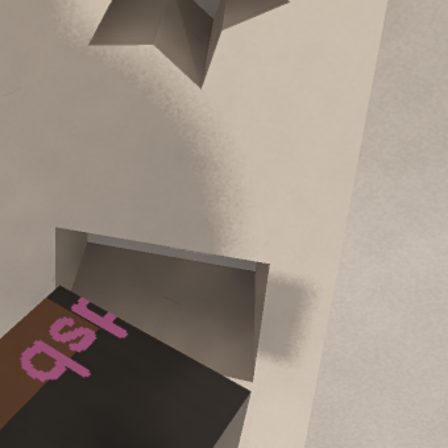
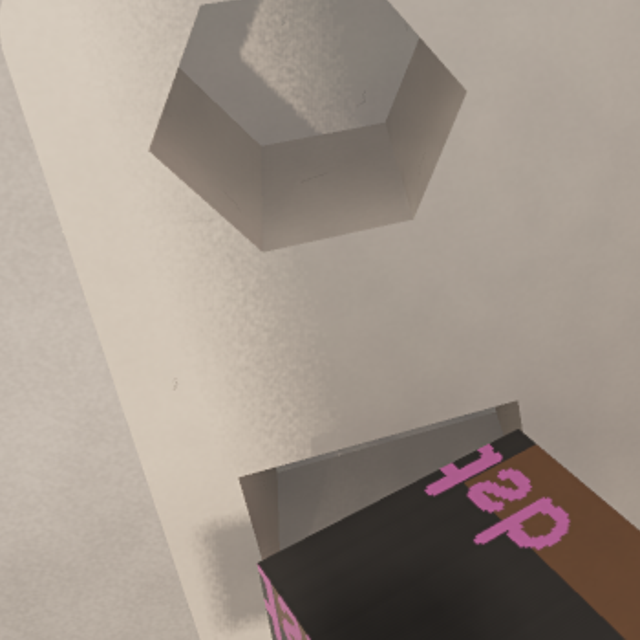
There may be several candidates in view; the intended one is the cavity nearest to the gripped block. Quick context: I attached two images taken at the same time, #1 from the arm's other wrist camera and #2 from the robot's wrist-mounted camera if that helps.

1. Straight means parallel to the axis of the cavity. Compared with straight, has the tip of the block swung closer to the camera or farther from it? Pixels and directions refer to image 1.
closer
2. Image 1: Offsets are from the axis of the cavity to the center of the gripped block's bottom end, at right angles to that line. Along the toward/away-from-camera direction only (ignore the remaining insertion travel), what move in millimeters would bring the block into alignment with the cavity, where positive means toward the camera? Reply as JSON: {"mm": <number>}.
{"mm": 4}
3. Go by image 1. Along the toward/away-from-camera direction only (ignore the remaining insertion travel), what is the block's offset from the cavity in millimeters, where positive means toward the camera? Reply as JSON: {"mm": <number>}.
{"mm": -4}
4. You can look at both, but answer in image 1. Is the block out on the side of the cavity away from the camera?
Yes
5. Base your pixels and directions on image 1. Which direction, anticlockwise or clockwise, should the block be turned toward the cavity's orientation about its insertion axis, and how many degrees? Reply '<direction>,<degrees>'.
anticlockwise,4
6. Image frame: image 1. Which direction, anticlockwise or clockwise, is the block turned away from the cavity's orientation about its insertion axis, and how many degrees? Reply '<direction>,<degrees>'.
clockwise,4
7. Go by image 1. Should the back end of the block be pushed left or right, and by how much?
Right, 21°
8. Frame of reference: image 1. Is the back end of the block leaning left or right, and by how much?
Left, 21°
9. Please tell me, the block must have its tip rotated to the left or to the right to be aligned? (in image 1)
To the left.
